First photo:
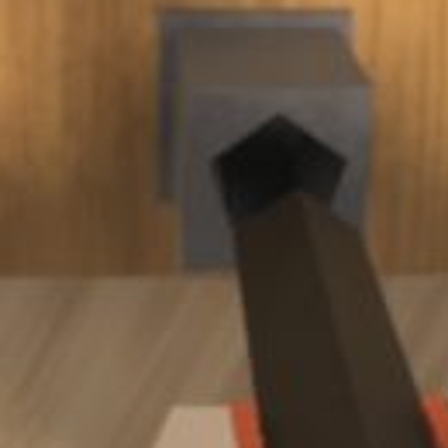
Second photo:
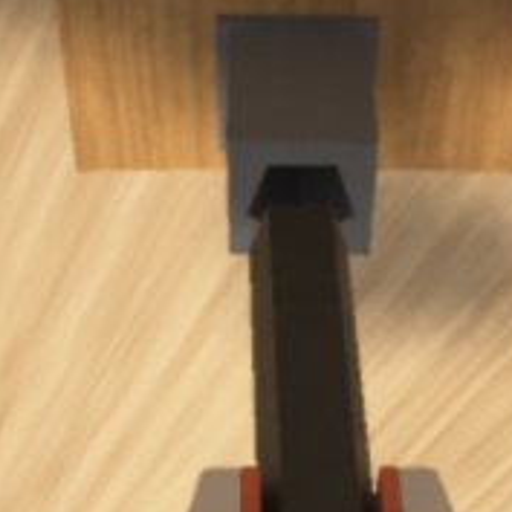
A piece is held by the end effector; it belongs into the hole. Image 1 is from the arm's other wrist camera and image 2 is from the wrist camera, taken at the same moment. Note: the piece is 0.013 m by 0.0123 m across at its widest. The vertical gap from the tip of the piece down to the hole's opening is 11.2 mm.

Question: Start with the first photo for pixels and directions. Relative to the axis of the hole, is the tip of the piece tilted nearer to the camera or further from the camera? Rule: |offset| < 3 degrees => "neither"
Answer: neither
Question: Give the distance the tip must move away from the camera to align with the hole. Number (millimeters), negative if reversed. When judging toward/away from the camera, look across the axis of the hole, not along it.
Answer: -3.4
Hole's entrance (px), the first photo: (277, 182)
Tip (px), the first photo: (295, 250)
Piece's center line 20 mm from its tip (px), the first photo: (315, 334)
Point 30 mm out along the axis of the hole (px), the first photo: (313, 296)
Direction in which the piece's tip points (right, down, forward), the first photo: [0.03, -0.18, 0.98]
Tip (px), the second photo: (298, 238)
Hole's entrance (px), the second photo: (301, 201)
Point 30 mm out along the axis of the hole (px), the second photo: (307, 363)
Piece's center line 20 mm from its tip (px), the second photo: (306, 353)
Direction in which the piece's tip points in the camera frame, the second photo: [-0.03, -0.80, 0.60]
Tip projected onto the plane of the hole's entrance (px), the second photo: (296, 182)
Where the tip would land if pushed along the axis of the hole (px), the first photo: (283, 211)
